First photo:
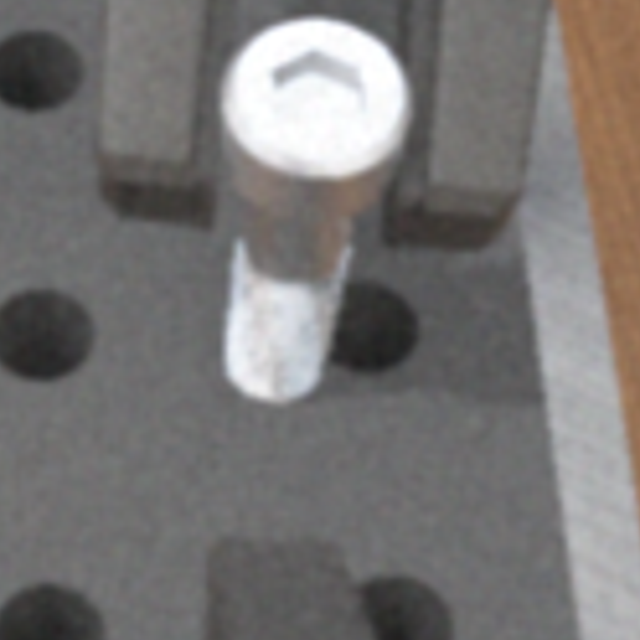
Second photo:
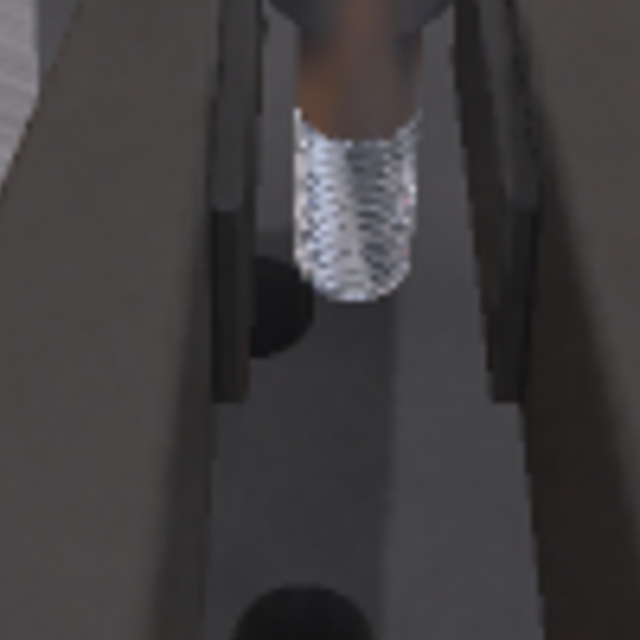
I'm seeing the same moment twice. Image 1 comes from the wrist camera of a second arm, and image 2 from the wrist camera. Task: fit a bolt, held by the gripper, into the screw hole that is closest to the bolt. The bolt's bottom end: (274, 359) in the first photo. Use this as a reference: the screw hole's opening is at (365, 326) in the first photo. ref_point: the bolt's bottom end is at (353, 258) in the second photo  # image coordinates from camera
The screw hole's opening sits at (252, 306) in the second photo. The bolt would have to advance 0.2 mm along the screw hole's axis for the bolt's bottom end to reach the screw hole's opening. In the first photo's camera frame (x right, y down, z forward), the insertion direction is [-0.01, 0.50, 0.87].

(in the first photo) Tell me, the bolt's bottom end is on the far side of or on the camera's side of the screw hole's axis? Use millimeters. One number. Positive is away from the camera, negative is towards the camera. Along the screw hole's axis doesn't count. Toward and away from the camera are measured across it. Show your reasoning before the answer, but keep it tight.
The first photo: tip at (274, 359), screw hole at (365, 326)
The second photo: tip at (353, 258), screw hole at (252, 306)
Let g be the gap along the axis, d the offset away from the first photo's camera, and s the offset to the right in the first photo
s ≈ -6.6 mm
In the first photo it looks -4.0 mm out along the axis: 0.52 g + 0.86 d + 0.03 s = -4.0
In the second photo it looks 3.1 mm out along the axis: 0.54 g - 0.83 d + 0.12 s = 3.1
Solving: g = 0.2 mm, d = -4.6 mm
Final answer: -4.6

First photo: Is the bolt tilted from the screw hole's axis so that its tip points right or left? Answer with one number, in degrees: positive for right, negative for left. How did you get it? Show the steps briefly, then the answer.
Tip at (274, 359)
30 mm back along its center line: (308, 148)
If it were straight, that would be at (307, 142)
The difference has a component of 2.1 px right
At about 14.72 px/mm, that's 2.1 / 14.72 = 0.1 mm
Its rear end leans asin(0.1 / 30) = 0° that way
Final answer: 0
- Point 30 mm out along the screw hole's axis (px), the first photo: (412, 107)
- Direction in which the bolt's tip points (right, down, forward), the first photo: [-0.01, 0.48, 0.88]
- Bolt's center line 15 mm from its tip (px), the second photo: (357, 126)
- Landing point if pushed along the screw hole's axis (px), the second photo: (353, 260)
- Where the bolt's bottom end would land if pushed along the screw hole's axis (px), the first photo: (274, 360)

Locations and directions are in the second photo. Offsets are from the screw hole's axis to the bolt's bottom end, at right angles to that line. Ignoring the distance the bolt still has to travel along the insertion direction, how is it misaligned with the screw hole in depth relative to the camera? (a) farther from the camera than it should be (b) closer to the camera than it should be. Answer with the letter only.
a

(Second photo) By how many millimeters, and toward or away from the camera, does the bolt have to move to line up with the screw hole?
3.9 mm toward the camera.
